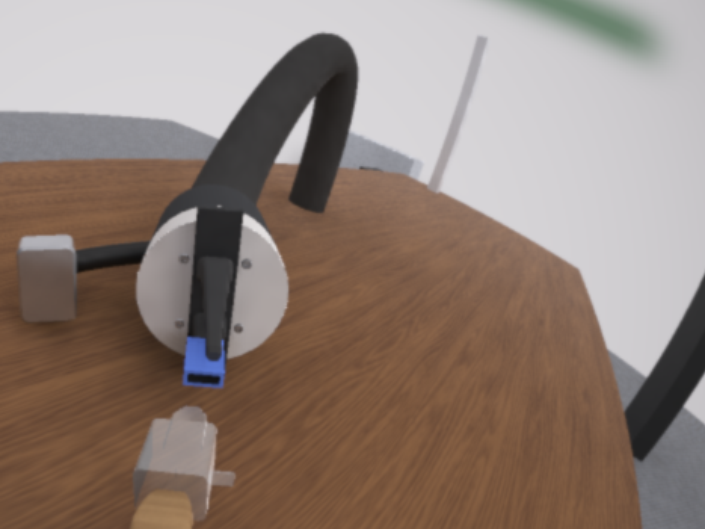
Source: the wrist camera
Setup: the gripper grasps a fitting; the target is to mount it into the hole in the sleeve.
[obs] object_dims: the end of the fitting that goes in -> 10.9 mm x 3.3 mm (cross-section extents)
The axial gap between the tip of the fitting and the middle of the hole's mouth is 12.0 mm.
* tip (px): (192, 408)
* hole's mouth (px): (203, 379)
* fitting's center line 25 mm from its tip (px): (180, 454)
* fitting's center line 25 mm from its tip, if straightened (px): (188, 460)
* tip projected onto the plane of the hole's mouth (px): (193, 387)
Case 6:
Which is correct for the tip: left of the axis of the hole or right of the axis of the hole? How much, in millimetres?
3 mm left
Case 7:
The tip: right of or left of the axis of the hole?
left
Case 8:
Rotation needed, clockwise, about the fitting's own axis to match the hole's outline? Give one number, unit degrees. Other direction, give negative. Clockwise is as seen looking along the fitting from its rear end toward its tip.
4
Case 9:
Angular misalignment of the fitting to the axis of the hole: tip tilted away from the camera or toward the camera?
away
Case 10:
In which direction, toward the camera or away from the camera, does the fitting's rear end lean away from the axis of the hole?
toward
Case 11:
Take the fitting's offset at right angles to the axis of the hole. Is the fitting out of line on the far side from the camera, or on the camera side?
On the far side from the camera, 4 mm.
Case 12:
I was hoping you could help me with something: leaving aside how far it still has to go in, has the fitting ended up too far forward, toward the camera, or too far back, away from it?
back
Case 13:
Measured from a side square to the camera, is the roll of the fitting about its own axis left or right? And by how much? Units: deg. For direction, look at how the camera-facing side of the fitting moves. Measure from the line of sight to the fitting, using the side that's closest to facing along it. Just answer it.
11° left
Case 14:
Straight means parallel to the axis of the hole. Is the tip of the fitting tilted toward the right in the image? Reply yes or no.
yes
